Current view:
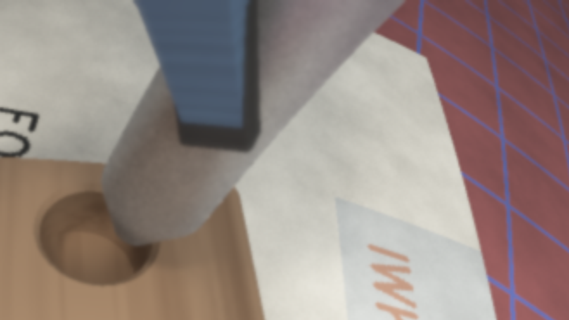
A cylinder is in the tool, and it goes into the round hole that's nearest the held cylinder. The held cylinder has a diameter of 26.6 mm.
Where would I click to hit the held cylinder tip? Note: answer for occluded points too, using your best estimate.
[133, 227]

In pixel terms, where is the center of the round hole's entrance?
[98, 231]

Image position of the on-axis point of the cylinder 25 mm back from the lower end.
[172, 166]

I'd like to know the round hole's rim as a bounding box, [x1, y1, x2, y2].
[40, 187, 154, 279]

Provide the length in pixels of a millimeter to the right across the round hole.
3.9

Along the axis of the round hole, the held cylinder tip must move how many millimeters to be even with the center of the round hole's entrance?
3.7 mm

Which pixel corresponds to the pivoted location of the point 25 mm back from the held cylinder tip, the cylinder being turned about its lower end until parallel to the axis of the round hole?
[163, 160]

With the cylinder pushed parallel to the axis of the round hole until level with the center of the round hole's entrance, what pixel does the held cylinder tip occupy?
[129, 236]

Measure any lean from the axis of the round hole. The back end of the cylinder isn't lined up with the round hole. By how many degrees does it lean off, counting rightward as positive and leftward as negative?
+5°

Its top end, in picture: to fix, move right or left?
left

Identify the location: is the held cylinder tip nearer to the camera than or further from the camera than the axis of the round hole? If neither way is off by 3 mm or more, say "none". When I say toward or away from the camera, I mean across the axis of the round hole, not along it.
none

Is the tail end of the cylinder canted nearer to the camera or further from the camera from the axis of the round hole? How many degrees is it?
1° nearer
